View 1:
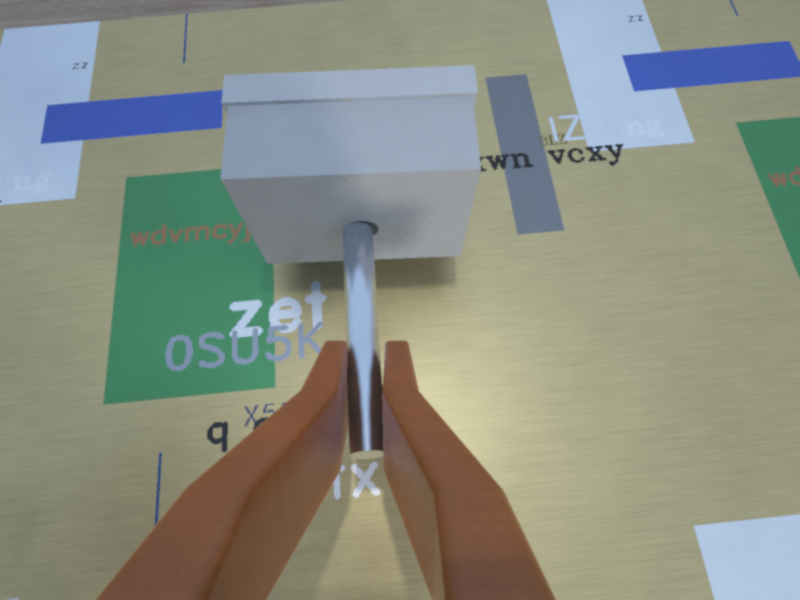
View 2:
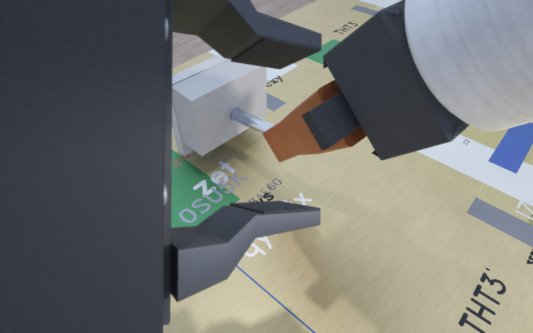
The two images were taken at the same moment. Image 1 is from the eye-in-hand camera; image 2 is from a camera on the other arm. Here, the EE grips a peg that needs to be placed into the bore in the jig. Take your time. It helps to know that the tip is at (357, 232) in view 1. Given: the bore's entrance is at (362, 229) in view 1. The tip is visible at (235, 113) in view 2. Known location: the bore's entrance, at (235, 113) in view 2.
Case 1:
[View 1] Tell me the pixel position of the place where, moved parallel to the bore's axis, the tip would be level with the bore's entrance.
(357, 227)
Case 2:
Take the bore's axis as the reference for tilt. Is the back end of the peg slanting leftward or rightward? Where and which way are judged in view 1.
It slants rightward.
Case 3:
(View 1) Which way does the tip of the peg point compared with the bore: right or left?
Left
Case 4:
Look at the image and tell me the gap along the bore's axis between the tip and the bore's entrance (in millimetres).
1.8
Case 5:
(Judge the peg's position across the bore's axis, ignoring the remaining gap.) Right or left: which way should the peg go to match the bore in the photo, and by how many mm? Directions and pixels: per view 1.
Right, 1.5 mm
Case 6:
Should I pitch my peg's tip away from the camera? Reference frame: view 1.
No.
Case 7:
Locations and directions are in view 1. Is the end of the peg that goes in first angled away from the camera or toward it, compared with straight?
away
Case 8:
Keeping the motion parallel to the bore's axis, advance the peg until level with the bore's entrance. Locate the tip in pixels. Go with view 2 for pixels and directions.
(233, 112)
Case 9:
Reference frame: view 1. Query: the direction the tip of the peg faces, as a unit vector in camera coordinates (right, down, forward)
[-0.07, -0.89, 0.46]
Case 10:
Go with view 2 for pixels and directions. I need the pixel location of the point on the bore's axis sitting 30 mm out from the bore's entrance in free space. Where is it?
(262, 131)
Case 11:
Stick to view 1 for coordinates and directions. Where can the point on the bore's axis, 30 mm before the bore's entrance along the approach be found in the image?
(363, 317)
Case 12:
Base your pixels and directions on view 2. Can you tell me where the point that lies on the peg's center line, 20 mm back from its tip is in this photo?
(253, 122)
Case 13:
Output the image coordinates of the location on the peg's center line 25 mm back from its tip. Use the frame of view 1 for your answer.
(360, 301)
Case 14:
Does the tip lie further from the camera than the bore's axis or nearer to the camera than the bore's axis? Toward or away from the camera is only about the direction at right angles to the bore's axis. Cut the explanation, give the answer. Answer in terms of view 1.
nearer
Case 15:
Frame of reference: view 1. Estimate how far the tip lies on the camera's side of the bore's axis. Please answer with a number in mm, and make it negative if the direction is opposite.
+1.5
